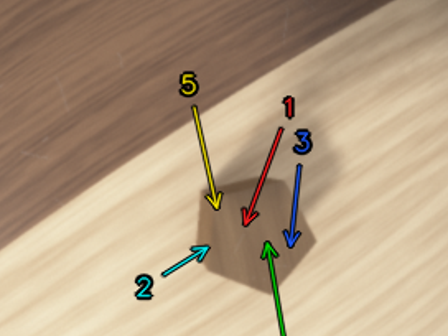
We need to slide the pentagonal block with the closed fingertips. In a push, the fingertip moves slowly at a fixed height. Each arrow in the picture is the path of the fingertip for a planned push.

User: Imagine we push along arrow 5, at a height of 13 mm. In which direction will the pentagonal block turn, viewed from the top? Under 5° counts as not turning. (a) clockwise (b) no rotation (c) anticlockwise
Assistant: c
